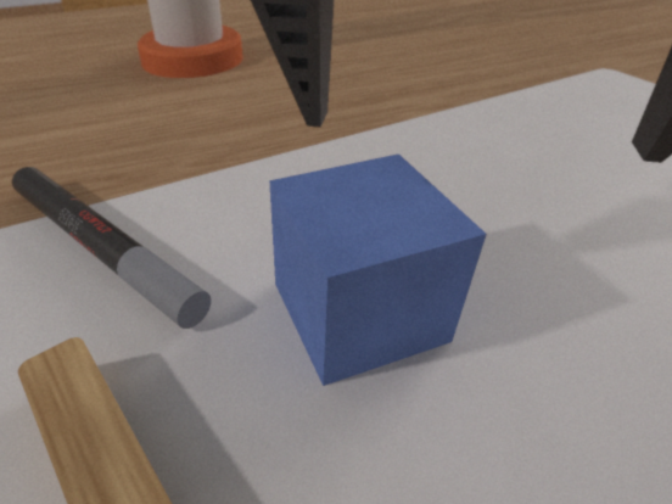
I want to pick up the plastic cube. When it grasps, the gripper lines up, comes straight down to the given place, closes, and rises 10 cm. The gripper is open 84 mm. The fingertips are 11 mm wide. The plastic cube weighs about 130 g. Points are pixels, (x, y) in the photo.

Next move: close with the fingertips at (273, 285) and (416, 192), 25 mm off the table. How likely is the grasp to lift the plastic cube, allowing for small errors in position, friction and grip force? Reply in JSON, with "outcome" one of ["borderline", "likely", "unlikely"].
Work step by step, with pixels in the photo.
Way in: clear.
The fingers overlap it by 27 mm from their tips.
Width at the pads: 59 mm
Once gripped, the pads press on it about 10° from head-on.
Weight: about 130 g
Center of mass: (363, 263), 18 mm horizontally from the middle of where it's gripped
The pads can hold that.
Answer: {"outcome": "likely"}
